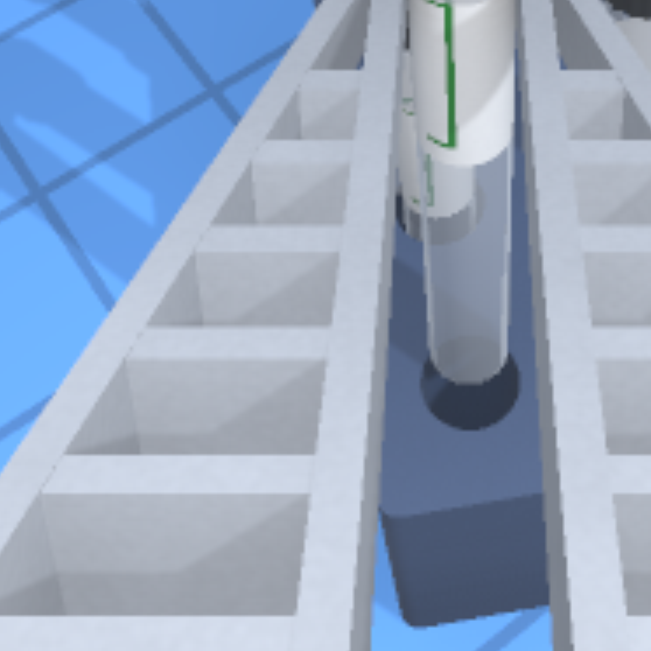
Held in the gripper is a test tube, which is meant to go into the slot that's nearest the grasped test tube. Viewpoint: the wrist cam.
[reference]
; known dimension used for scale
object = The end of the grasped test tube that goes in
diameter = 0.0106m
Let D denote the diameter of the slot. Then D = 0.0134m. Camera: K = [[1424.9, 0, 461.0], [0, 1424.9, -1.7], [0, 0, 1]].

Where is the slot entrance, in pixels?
(470, 381)
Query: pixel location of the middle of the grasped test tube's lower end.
(468, 351)
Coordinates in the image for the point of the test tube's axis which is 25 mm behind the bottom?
(466, 254)
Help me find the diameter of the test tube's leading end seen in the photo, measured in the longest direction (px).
70
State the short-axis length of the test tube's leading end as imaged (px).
64
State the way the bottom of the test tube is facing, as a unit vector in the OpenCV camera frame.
[0.01, 0.66, 0.75]
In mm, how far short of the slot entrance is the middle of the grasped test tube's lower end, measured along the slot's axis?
0.4 mm
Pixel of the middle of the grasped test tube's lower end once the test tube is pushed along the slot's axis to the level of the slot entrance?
(468, 352)
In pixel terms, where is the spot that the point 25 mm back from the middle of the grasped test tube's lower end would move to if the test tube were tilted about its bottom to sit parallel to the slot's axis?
(464, 264)
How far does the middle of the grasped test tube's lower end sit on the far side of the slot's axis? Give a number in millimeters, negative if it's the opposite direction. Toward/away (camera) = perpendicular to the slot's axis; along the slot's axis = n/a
4.2
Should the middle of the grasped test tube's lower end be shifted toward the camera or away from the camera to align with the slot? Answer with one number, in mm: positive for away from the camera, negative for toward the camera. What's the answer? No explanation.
-4.2
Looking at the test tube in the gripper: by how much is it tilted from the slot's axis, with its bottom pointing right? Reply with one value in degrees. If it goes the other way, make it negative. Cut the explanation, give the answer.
-1
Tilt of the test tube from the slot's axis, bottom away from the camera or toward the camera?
Toward
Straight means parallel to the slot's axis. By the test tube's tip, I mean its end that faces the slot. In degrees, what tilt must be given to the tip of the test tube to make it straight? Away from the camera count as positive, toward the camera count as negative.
+3°
